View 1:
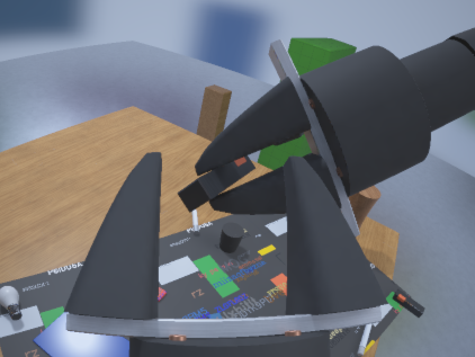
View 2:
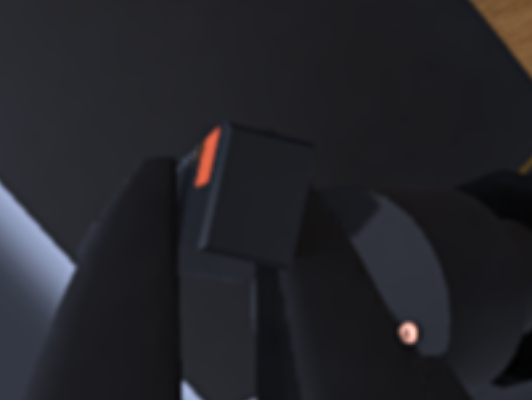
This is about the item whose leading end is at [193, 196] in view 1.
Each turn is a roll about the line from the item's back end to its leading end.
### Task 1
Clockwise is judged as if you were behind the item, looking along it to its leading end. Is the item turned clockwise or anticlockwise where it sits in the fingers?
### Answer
Clockwise
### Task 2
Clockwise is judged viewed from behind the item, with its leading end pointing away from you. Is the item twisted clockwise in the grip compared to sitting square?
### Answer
Yes
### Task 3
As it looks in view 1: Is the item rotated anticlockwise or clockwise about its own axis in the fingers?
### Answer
Anticlockwise
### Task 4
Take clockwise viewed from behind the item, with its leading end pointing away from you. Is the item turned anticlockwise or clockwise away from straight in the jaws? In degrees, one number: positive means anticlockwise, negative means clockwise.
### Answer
-12
